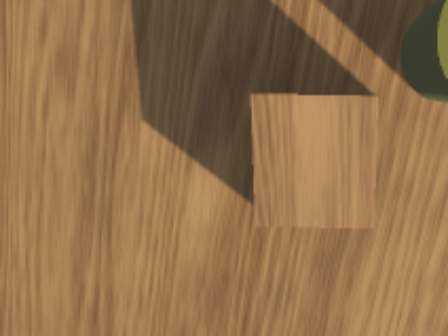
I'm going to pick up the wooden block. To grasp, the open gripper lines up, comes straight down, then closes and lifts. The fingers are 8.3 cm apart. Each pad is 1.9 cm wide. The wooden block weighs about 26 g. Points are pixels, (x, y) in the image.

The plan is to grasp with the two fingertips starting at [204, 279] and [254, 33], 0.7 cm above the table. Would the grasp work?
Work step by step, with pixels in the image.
Way in: clear.
The fingers overlap it by 2.0 cm from their tips.
They meet a corner or a slope.
That's too steep for friction to hold.
Answer: No
